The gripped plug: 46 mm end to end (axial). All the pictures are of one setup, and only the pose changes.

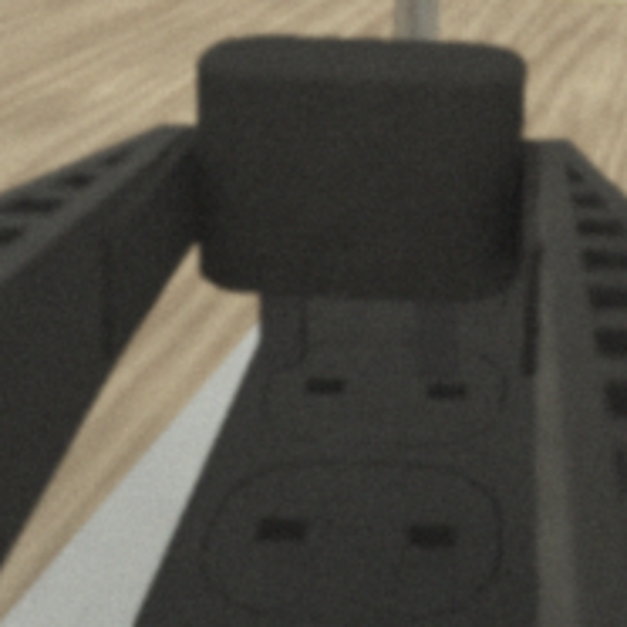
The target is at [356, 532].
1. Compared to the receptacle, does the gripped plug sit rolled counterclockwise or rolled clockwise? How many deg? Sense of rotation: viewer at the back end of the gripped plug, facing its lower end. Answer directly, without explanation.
0°

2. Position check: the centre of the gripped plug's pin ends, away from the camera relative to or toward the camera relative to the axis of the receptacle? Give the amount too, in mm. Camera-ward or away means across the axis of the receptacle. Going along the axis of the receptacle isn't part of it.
0.0 mm

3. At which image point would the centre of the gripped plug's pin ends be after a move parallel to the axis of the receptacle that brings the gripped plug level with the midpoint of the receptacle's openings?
[356, 532]

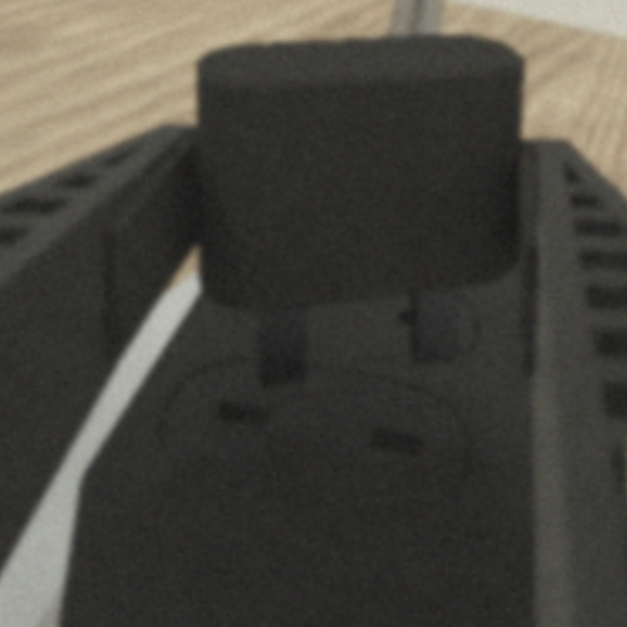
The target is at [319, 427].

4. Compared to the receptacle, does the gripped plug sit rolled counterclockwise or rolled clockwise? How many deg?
counterclockwise, 20°

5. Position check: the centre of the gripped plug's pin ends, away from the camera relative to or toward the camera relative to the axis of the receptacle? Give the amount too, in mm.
away, 3.7 mm

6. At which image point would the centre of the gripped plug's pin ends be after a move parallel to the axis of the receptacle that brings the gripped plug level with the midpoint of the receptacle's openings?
[349, 417]

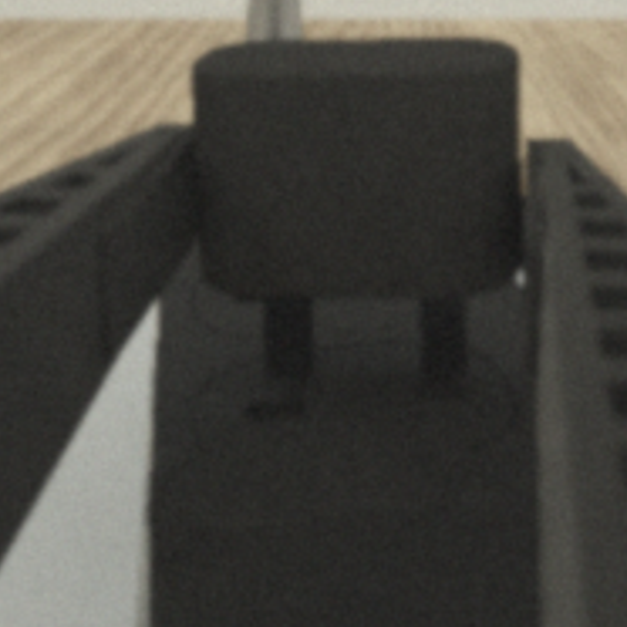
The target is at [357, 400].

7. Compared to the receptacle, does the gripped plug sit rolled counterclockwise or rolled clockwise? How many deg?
clockwise, 16°

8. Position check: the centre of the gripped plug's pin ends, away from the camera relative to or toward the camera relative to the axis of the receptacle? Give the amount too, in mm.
away, 7.5 mm

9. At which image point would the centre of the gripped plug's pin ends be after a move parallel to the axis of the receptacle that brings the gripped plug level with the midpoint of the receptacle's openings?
[367, 374]

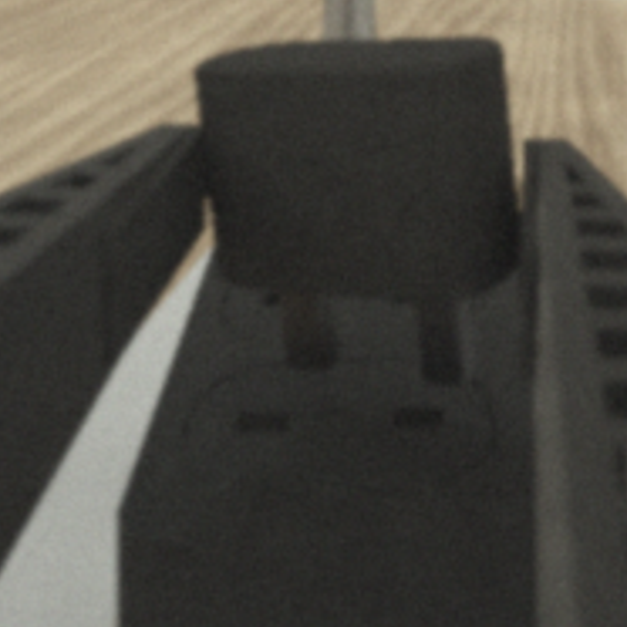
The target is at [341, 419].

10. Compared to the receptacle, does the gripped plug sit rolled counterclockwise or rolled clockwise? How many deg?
clockwise, 29°

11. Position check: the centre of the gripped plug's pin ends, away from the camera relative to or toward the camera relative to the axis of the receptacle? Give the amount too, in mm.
away, 0.9 mm

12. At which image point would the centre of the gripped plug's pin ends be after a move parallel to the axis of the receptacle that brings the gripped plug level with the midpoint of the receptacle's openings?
[379, 415]

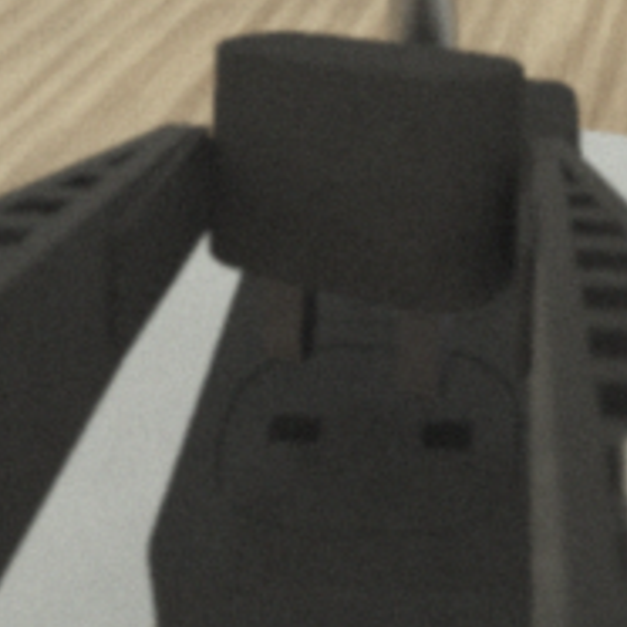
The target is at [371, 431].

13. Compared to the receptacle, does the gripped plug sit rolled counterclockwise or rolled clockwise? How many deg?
clockwise, 24°

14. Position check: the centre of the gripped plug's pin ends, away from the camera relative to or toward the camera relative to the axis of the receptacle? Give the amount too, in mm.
away, 0.5 mm

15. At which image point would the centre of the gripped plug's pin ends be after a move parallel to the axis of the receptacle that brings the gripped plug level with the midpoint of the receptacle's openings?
[355, 430]

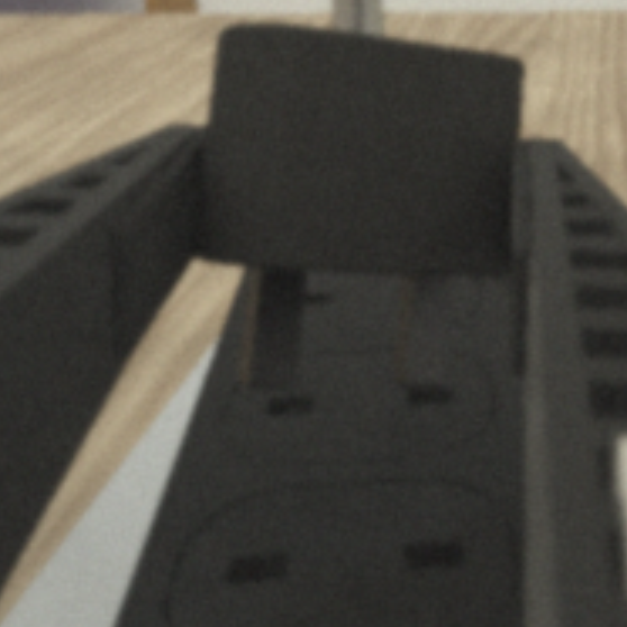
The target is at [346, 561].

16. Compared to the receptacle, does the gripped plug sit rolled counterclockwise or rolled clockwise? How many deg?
counterclockwise, 25°

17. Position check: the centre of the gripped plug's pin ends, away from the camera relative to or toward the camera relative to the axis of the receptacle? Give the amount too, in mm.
away, 12.2 mm

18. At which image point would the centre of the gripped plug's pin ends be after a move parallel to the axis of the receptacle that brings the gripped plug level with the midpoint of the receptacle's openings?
[350, 502]

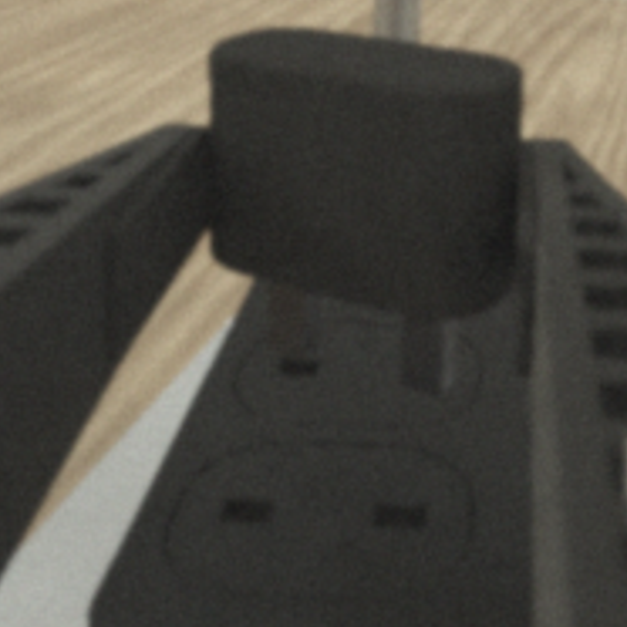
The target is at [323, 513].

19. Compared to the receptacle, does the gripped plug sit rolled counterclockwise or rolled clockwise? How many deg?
clockwise, 22°

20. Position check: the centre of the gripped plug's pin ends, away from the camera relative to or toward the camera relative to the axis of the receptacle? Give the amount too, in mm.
away, 2.9 mm

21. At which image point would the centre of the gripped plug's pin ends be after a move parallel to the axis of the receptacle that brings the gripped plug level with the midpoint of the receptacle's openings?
[356, 498]

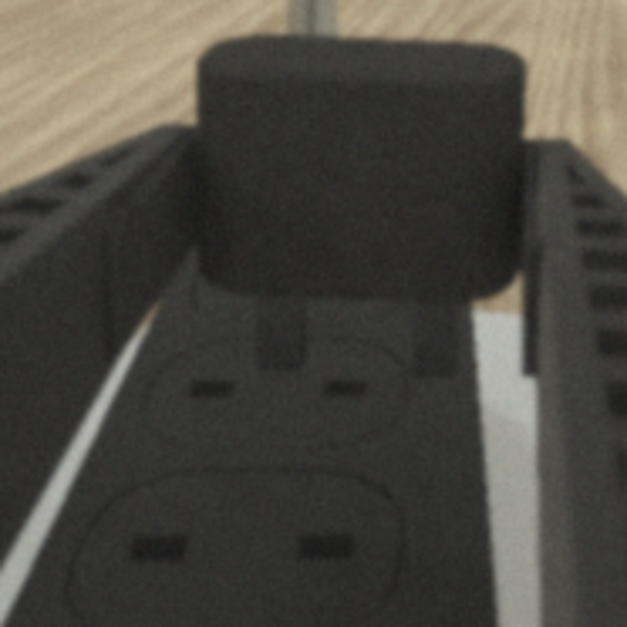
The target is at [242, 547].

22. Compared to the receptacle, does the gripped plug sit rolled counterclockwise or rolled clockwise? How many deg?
clockwise, 4°

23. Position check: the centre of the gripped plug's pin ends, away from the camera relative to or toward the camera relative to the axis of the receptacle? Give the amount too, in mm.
away, 11.8 mm

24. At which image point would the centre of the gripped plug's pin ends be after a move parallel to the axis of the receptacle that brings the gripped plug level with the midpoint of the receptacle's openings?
[356, 484]
